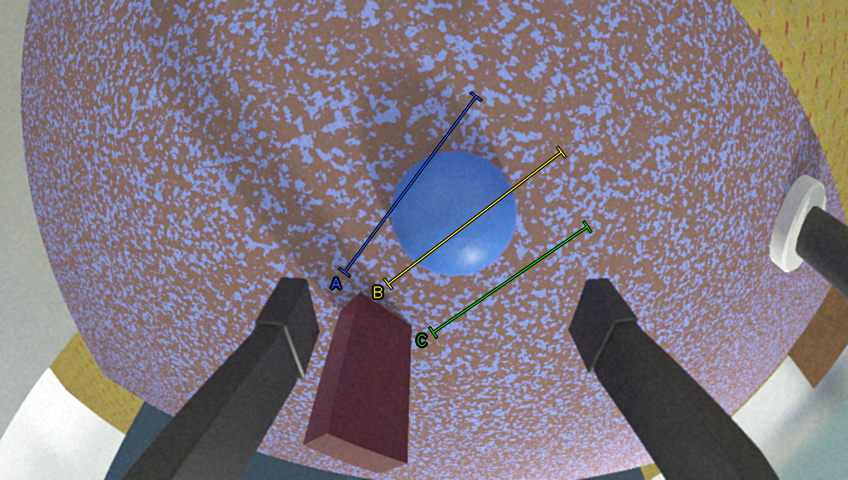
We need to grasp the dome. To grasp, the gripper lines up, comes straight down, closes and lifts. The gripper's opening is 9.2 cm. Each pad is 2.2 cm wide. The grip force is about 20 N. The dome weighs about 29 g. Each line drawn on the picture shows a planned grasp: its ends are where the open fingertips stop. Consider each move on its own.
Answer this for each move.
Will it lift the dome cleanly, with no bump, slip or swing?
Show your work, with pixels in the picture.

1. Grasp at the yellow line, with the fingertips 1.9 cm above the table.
Open fingertips: (388, 283) and (561, 152)
Way in: clear.
The fingers overlap it by 1.0 cm from their tips.
They meet a corner or a slope.
That's too steep for friction to hold.
Answer: No.

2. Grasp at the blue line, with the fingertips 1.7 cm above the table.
Open fingertips: (344, 272) and (476, 96)
Way in: clear.
The fingers overlap it by 0.6 cm from their tips.
They meet a corner or a slope.
That's too steep for friction to hold.
Answer: No.
